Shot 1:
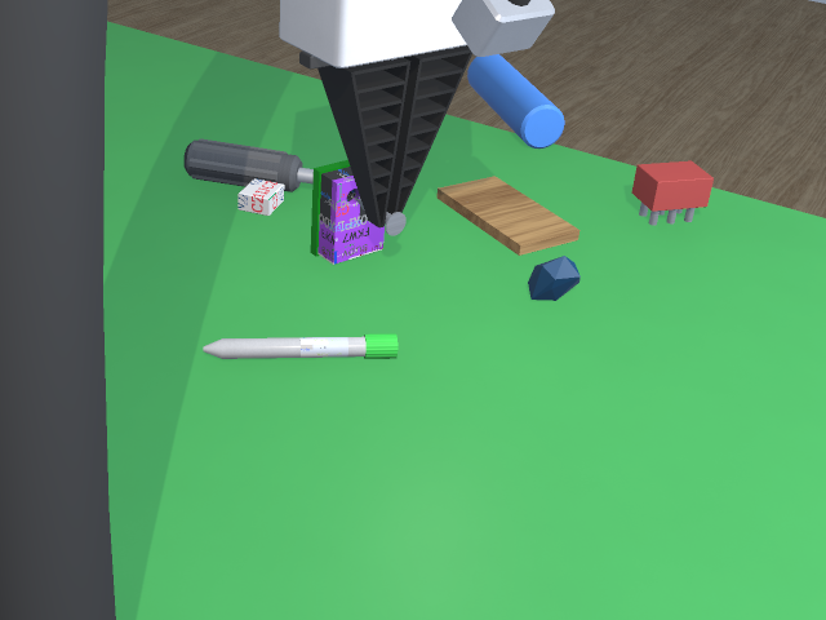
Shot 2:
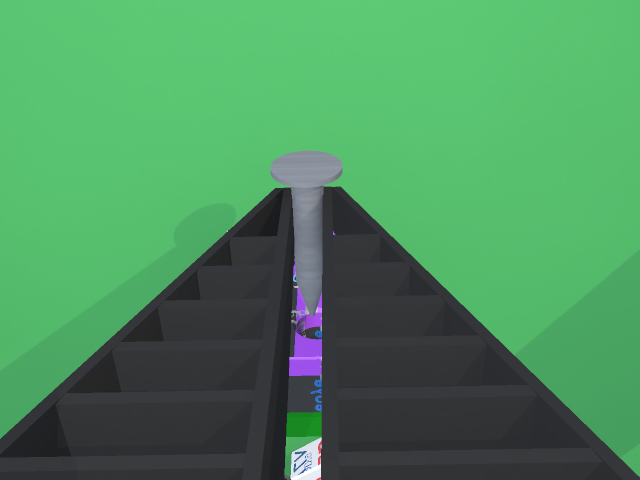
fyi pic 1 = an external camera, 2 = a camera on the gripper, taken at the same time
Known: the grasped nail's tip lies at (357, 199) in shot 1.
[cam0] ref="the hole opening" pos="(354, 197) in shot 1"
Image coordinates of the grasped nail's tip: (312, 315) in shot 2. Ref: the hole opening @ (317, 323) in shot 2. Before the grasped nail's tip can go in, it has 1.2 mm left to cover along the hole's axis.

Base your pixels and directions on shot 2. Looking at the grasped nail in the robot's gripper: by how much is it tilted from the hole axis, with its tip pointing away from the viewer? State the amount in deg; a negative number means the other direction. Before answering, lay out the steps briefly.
If it were straight, the grasped nail would be seen about 52° from end-on
It's seen about 52° from end-on
Its rear end leans 52 - 52 = 0°
Final answer: 0
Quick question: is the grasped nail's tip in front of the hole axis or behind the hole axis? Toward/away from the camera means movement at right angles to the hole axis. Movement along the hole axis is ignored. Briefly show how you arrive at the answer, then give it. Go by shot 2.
Shot 2: tip at (312, 315), hole at (317, 323)
Shot 1: tip at (357, 199), hole at (354, 197)
Let g be the gap along the axis, d the offset away from shot 2's camera, and s the offset to the right in shot 2
s ≈ -1.0 mm
In shot 2 it looks 1.6 mm out along the axis: 0.78 g + 0.62 d = 1.6
In shot 1 it looks 0.1 mm across the axis (down is positive): 0.77 d + 0.64 s = 0.1
Solving: g = 1.3 mm, d = 1.0 mm
Final answer: behind
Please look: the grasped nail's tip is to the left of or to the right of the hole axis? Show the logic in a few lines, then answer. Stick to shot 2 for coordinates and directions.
Tip at (312, 315), hole at (317, 323)
Gap along the axis ≈ 1.2 mm
Pushed straight in, it lands at (312, 320)
Its miss has a component of 5.1 px to the left
Scale that way ≈ 5.08 px/mm
Offset = 5.1 / 5.08 = 1.0 mm
Final answer: left
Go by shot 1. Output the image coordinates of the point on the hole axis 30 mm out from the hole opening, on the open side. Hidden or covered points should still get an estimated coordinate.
(390, 220)
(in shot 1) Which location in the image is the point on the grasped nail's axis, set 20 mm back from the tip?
(380, 214)
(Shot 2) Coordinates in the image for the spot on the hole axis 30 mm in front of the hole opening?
(313, 187)
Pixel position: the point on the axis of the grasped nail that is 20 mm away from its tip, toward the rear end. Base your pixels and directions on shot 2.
(308, 227)
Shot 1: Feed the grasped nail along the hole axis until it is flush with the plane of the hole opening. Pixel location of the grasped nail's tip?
(355, 198)
